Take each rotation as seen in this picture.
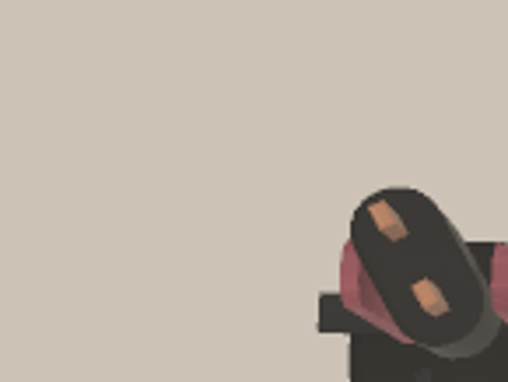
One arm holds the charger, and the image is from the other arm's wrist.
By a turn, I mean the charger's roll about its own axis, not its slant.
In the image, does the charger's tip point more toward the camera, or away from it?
toward
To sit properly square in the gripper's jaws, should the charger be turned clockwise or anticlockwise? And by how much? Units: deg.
clockwise, 30°
